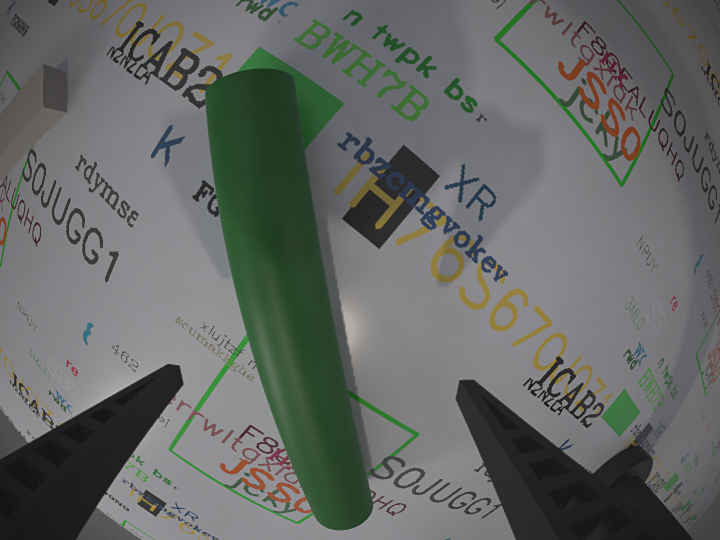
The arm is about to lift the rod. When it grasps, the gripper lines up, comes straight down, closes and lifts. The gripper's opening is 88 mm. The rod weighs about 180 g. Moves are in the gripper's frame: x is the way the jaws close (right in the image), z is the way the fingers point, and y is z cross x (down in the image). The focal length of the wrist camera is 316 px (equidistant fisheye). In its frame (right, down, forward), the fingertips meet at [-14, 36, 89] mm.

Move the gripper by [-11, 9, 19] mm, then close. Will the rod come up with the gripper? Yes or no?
No
